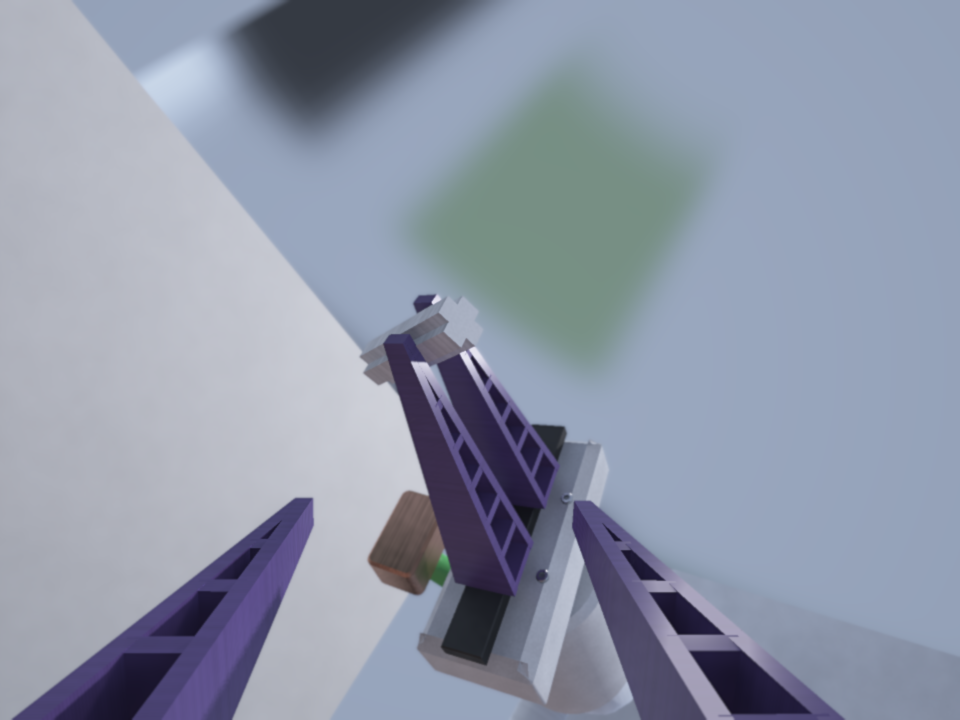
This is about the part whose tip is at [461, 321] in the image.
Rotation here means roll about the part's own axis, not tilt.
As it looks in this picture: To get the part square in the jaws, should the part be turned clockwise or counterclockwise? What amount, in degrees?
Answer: 5° clockwise
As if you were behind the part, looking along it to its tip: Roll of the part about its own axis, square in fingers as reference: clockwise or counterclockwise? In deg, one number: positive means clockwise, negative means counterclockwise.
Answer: +5
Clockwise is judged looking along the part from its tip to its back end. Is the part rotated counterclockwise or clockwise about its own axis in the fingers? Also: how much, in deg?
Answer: 5° counterclockwise
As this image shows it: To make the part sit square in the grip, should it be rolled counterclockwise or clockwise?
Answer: Clockwise
